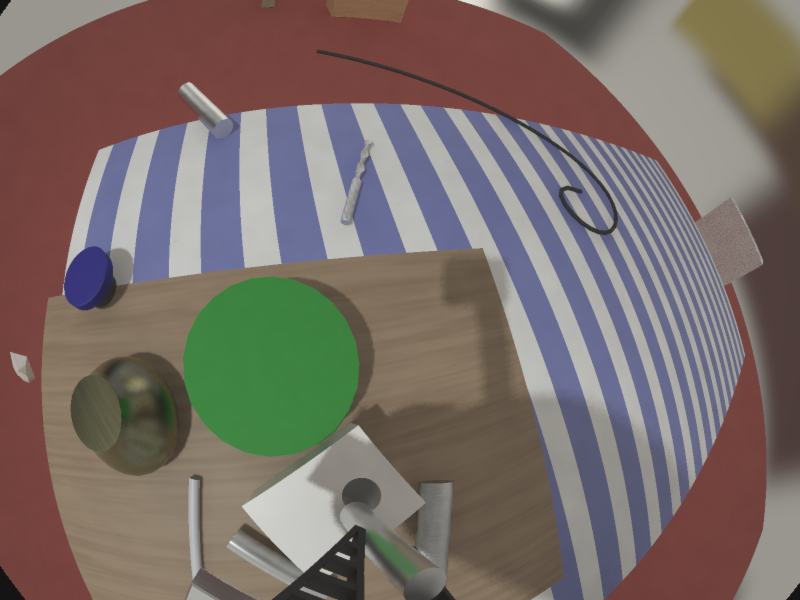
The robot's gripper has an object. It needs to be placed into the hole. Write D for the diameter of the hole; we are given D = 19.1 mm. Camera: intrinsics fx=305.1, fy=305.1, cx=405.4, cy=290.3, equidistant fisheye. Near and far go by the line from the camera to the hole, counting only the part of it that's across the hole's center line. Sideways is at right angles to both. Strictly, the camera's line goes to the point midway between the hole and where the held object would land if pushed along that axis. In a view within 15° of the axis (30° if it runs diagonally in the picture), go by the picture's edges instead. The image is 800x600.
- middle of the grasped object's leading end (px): (355, 515)
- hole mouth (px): (361, 495)
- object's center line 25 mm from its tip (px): (376, 538)
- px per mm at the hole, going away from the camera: 1.9
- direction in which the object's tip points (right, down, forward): [-0.47, 0.25, 0.85]
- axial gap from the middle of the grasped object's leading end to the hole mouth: 0.003 m
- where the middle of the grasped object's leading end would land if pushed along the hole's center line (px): (354, 513)
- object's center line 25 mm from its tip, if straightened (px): (363, 534)
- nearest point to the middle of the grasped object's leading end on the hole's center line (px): (362, 497)
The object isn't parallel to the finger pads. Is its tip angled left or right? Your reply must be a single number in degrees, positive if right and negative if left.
-14
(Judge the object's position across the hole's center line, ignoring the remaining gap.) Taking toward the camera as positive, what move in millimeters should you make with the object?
7 mm
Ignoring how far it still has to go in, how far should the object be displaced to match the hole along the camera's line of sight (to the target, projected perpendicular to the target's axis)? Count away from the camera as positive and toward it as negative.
-7 mm
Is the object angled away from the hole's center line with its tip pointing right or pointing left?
left
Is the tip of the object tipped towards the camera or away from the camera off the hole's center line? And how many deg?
11° towards
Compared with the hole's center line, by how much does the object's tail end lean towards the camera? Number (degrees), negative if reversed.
-11
